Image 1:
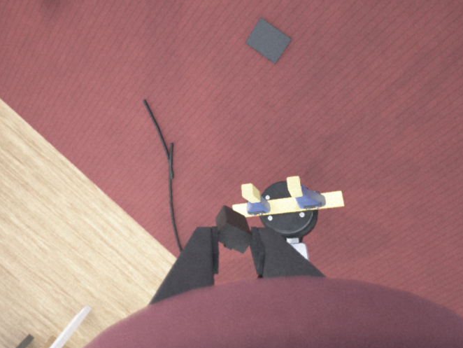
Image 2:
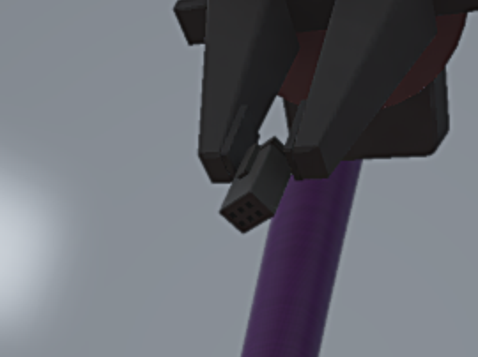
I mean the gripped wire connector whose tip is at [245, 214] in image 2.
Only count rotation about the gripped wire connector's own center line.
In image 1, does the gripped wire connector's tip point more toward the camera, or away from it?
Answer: away
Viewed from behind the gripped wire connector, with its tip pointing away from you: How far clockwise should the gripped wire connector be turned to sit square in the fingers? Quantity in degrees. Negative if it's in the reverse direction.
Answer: -30
